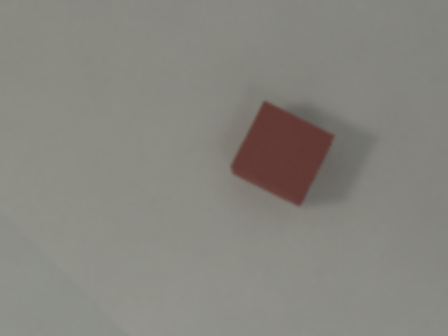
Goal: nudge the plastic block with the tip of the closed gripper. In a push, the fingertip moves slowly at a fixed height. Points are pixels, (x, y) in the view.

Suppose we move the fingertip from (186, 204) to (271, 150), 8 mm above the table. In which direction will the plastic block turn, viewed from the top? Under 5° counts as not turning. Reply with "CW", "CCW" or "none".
CW
